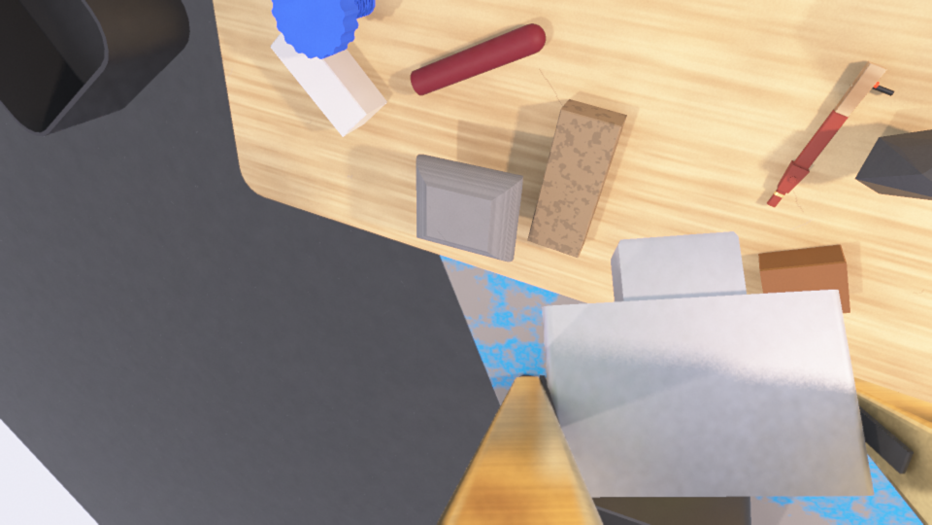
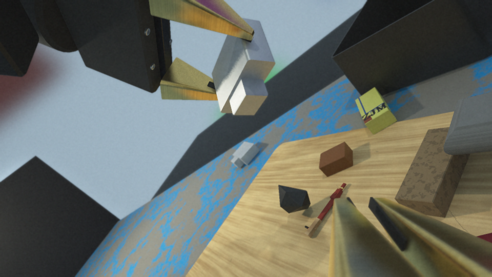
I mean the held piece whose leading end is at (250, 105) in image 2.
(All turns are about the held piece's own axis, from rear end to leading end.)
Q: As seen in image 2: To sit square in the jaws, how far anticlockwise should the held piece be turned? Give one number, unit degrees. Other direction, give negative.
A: 12
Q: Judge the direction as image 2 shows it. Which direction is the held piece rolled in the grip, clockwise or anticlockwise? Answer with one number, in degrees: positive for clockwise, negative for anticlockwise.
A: 12
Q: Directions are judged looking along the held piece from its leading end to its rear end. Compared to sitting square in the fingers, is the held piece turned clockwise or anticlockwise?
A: clockwise
